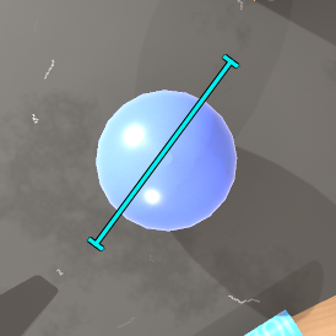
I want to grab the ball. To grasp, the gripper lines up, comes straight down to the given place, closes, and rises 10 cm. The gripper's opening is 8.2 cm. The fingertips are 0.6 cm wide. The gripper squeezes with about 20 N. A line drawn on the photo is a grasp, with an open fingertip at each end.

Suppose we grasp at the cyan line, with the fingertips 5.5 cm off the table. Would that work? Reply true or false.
false
